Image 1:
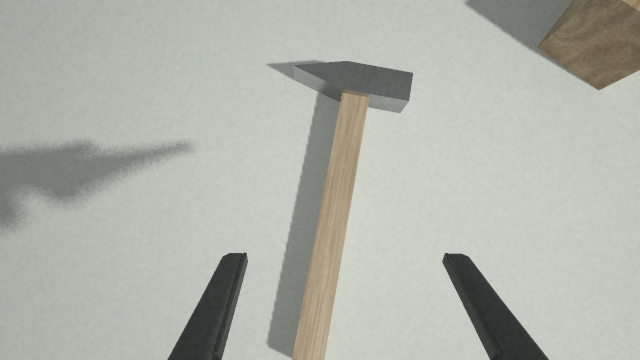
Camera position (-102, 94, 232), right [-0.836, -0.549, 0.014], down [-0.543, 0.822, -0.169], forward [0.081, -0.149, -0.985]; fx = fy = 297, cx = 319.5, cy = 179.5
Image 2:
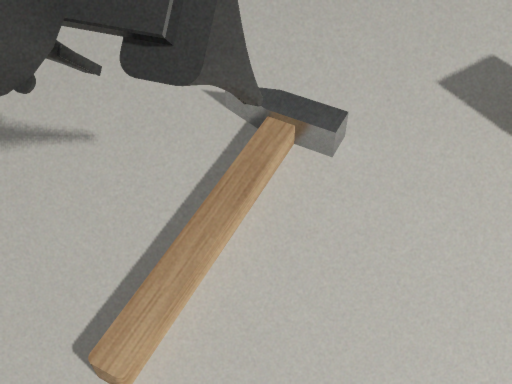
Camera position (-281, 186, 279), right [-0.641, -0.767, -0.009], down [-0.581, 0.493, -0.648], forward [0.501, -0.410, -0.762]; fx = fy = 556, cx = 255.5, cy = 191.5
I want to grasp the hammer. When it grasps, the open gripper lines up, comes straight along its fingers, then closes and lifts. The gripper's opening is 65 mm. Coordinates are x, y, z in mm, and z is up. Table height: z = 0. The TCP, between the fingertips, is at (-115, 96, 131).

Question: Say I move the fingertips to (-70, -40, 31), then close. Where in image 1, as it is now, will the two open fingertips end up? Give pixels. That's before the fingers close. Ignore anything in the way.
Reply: (334, 53) and (422, 54)

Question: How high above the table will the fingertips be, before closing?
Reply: 31 mm

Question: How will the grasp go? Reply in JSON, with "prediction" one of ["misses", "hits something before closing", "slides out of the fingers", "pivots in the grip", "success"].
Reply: {"prediction": "misses"}
